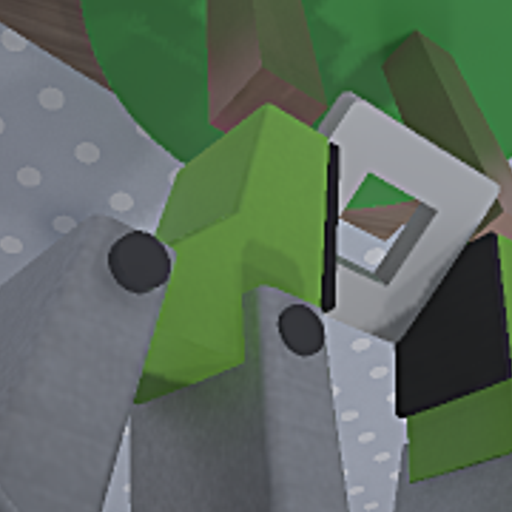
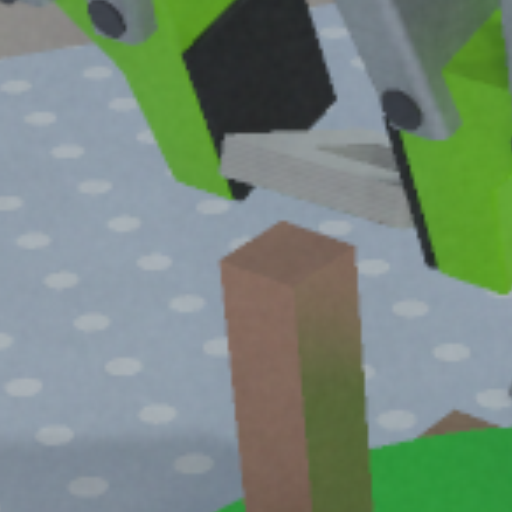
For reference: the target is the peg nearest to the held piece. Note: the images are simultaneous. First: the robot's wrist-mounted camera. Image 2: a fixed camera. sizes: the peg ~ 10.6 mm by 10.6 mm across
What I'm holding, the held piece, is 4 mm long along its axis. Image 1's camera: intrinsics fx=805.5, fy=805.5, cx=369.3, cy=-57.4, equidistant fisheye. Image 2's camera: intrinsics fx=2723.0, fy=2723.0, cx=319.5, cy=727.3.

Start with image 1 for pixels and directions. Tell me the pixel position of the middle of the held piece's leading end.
(364, 218)

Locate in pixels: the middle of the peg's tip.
(269, 116)

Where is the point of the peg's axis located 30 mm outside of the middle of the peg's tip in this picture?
(298, 296)

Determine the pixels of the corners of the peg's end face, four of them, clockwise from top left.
(261, 66), (328, 107), (275, 161), (209, 124)

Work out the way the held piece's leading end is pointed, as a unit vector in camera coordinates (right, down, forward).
[-0.40, -0.09, 0.91]

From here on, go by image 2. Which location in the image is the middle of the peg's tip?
(287, 252)

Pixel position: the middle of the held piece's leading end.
(378, 195)

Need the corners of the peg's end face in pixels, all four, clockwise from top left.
(219, 260), (281, 219), (355, 245), (293, 287)

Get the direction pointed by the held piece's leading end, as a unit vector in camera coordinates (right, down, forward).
[-0.15, 0.92, 0.36]

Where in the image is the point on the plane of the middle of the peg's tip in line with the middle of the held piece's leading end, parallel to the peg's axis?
(383, 287)

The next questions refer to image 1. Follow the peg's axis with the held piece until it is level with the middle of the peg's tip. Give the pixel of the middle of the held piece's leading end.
(349, 162)

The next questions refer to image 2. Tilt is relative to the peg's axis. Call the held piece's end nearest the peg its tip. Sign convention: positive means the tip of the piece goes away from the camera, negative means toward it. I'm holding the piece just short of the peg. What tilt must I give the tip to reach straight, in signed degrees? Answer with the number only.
18

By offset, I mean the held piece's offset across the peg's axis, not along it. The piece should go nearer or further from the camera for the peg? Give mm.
Further, 9.0 mm.

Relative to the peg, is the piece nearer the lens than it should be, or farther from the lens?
Nearer

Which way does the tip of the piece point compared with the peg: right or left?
Left
